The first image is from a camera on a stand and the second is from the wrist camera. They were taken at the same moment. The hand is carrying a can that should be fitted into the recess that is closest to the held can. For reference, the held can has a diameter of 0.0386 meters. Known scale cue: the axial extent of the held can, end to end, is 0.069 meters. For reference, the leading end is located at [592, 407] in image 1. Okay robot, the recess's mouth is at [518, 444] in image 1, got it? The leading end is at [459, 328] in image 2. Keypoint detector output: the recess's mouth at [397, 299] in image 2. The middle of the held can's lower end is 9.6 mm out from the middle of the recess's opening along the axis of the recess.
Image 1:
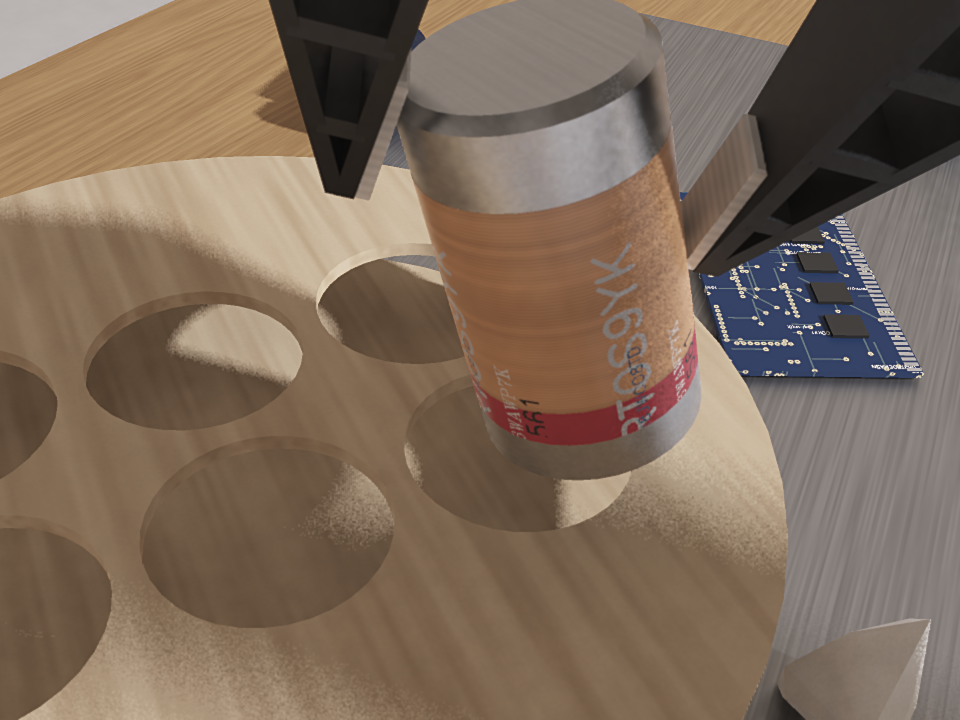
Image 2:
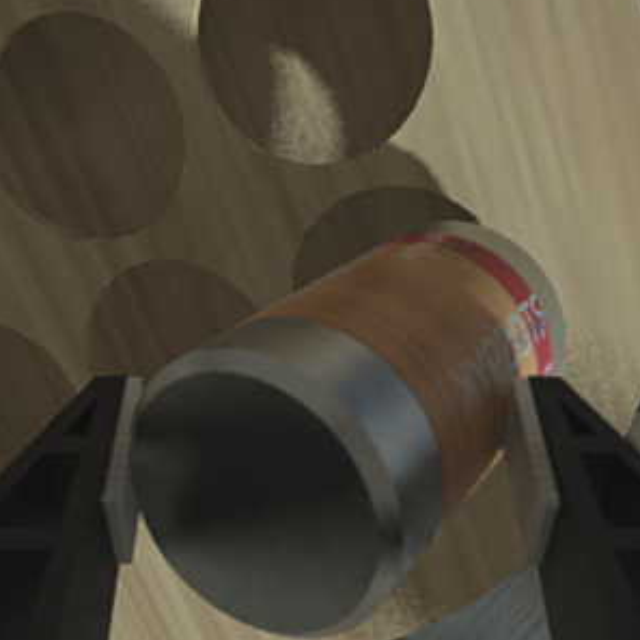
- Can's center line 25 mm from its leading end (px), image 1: [570, 298]
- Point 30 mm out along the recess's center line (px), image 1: [531, 315]
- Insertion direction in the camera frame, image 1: [-0.04, 0.76, 0.65]
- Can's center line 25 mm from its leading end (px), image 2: [400, 378]
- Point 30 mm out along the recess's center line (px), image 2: [365, 362]
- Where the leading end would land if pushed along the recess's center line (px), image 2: [465, 309]
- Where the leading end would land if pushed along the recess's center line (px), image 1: [587, 445]

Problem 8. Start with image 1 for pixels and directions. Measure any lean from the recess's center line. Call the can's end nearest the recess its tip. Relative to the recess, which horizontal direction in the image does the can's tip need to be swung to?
Left

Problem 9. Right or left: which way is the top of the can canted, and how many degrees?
Left, 15 degrees

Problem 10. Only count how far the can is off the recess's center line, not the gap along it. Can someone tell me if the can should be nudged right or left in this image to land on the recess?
It should be nudged left.

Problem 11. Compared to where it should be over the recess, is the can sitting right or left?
right

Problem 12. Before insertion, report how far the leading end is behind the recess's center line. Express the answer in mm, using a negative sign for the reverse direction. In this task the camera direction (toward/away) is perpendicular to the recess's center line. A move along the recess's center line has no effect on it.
2.0

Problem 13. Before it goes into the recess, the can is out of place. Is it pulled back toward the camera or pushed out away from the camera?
Pushed out

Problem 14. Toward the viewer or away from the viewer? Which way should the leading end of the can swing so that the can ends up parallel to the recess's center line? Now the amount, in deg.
Toward, 2 deg

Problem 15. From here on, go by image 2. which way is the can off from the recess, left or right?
right

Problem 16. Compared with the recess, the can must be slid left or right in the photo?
Left
